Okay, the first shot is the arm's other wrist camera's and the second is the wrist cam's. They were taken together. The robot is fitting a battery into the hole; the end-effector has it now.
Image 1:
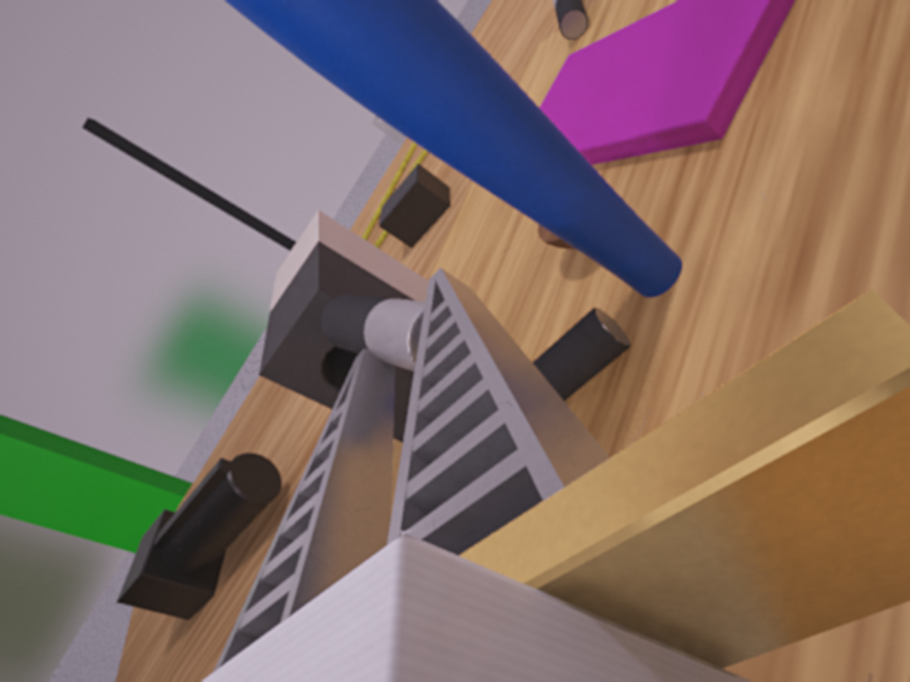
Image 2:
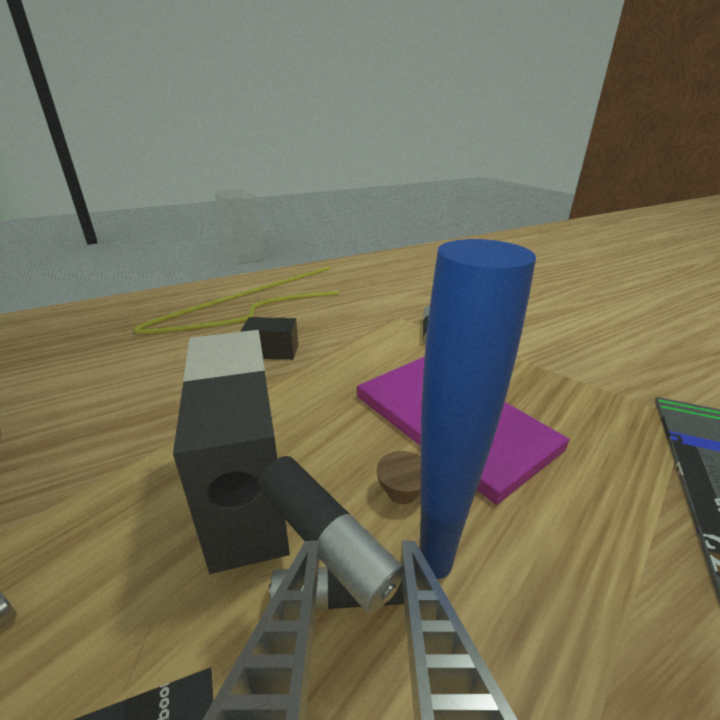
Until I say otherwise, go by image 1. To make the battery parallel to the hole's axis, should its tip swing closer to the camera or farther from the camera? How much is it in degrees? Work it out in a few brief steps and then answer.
Tip at (346, 321)
30 mm back along its center line: (396, 331)
If it were straight, that would be at (352, 382)
The difference has a component of 38.0 px closer to the camera
At about 3.92 px/mm, that's 38.0 / 3.92 = 9.7 mm
Its rear end leans asin(9.7 / 30) = 19° that way, so its tip points farther from the camera
Answer: Closer, 19°

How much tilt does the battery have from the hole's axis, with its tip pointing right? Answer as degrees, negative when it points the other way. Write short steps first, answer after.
Tip at (346, 321)
30 mm back along its center line: (396, 331)
If it were straight, that would be at (352, 382)
The difference has a component of 47.8 px right
At about 4.58 px/mm, that's 47.8 / 4.58 = 10.4 mm
Its rear end leans asin(10.4 / 30) = 20° that way, so its tip points left
Answer: -20

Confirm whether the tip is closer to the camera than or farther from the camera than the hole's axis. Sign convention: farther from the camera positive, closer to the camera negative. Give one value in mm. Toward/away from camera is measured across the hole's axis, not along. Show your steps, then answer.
Image 1: tip at (346, 321), hole at (352, 367)
Image 2: tip at (276, 473), hole at (234, 491)
Let g be the gap along the axis, d the offset away from image 1's camera, and s the offset to the right in image 1
s ≈ -0.2 mm
In image 1 it looks -12.4 mm out along the axis: 0.52 g + 0.86 d = -12.4
In image 2 it looks -3.9 mm out along the axis: 0.73 g + 0.49 d + 0.48 s = -3.9
Solving: g = 7.5 mm, d = -19.0 mm
Answer: -19.0
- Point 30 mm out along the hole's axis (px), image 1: (358, 430)
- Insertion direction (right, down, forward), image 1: [-0.21, -0.47, 0.86]
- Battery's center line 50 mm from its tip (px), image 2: (387, 590)
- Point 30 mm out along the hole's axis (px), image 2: (236, 570)
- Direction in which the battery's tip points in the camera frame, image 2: [-0.68, -0.44, 0.58]
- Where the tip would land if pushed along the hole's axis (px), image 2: (274, 457)
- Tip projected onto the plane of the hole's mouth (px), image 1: (345, 309)
